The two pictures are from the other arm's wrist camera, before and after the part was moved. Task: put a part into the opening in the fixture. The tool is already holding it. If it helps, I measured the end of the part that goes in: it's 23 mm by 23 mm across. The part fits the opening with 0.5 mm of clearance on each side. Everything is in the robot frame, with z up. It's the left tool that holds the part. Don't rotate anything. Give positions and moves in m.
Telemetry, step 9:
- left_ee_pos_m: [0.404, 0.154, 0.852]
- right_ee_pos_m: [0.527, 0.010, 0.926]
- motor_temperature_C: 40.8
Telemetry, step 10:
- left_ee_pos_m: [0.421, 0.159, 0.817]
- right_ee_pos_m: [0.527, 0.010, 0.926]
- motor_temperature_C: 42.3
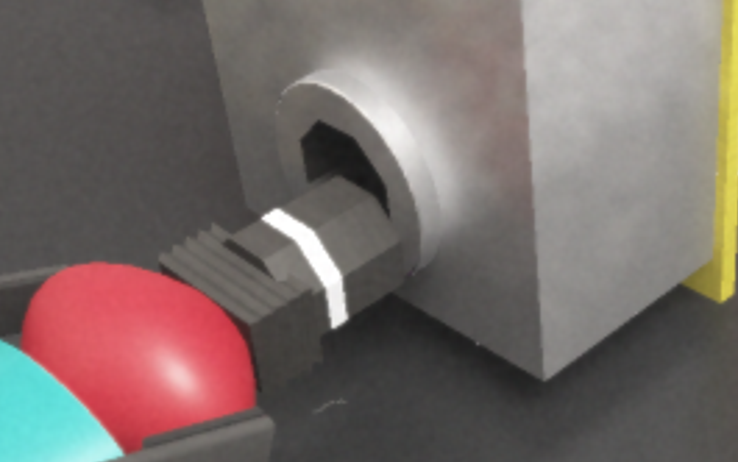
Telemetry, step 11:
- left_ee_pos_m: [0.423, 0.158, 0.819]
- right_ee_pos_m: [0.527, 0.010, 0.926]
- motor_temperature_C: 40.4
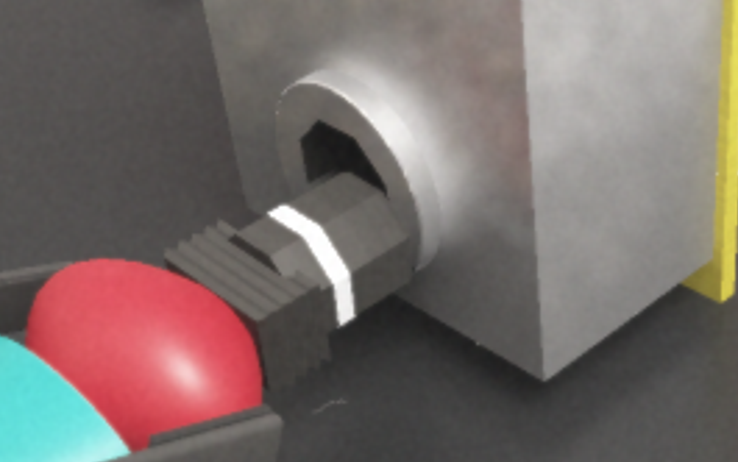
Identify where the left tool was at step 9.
[0.404, 0.154, 0.852]
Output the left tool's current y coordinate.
0.158
